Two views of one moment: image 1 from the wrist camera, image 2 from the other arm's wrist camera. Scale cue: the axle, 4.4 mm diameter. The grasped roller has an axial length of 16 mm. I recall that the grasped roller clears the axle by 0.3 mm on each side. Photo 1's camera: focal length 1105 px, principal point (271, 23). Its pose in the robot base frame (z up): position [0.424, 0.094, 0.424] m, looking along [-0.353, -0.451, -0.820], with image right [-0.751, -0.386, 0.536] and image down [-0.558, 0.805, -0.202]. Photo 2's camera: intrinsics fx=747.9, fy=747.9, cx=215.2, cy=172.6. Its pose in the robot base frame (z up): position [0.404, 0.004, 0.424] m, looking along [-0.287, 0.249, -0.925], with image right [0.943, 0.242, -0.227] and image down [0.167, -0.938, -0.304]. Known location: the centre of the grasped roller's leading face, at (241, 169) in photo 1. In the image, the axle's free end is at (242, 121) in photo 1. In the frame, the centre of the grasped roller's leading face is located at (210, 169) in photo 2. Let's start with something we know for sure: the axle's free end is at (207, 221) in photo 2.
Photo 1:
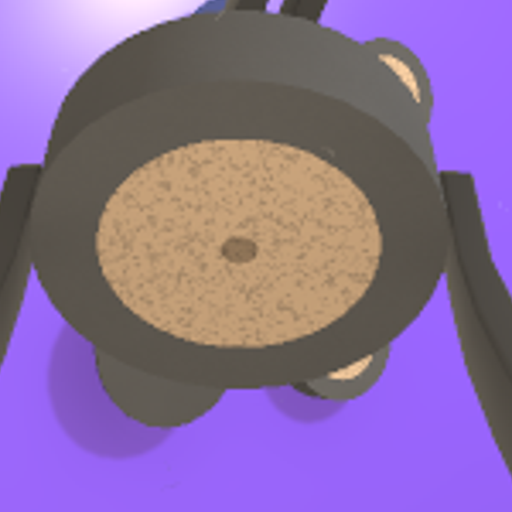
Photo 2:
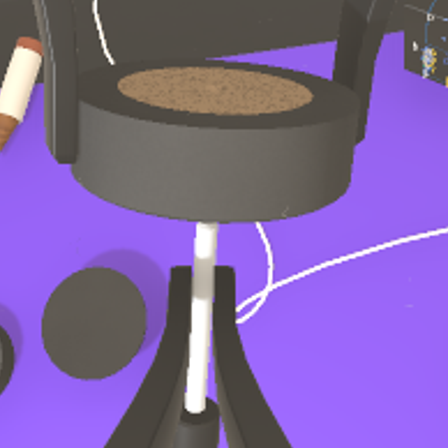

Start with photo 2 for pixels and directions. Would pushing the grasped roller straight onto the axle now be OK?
Yes. It's lined up and straight, so slide it straight on.
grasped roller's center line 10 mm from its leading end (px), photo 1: (240, 217)
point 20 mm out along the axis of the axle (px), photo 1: (239, 211)
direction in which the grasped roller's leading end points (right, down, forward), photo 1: [-0.01, -0.54, 0.84]
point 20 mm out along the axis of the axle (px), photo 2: (213, 126)
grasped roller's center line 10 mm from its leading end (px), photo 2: (213, 120)
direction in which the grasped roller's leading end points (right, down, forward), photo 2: [-0.06, 0.94, 0.34]
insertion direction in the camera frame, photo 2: [-0.06, 0.94, 0.34]
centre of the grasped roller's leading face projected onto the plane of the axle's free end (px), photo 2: (207, 222)
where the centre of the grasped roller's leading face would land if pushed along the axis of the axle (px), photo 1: (243, 120)
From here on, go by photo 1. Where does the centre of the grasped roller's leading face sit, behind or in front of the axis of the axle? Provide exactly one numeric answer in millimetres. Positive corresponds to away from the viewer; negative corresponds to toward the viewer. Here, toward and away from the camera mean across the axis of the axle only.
-0.1
